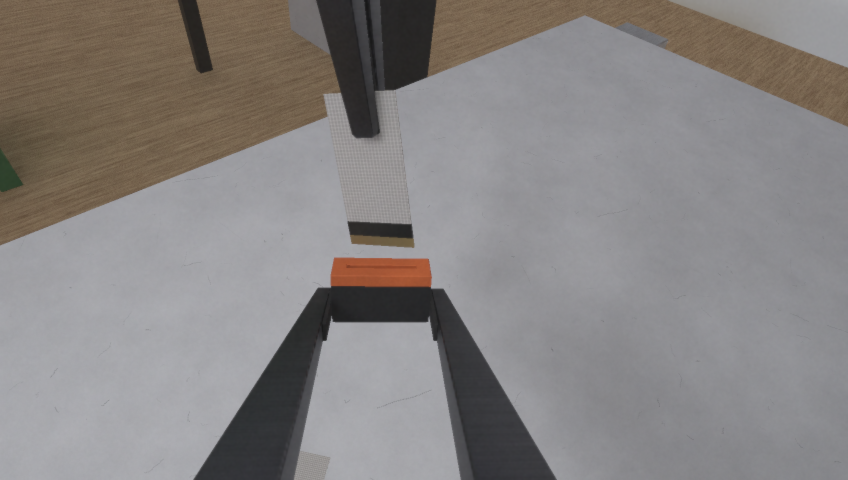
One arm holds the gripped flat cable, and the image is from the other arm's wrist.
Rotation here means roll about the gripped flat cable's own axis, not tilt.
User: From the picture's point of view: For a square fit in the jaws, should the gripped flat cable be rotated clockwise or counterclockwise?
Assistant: counterclockwise

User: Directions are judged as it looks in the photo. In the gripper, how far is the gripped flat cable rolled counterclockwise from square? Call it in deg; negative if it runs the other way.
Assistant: -4
